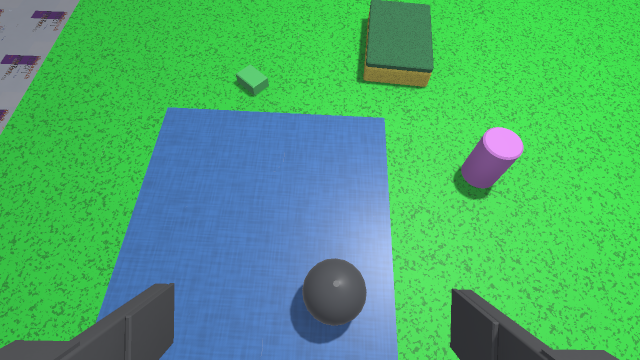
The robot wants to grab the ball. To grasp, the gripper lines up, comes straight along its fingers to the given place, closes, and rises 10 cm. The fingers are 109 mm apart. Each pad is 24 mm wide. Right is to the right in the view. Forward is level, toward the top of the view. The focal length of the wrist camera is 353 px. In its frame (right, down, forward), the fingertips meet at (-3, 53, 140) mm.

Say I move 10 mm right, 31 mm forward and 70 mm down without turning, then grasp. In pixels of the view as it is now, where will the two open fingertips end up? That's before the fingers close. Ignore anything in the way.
(240, 278) and (418, 282)

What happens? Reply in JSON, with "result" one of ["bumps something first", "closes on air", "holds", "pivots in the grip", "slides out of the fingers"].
{"result": "slides out of the fingers"}

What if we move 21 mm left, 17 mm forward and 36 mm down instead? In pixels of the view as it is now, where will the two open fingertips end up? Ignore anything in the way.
(163, 289) and (379, 293)

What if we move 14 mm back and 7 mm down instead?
(173, 354) and (451, 358)
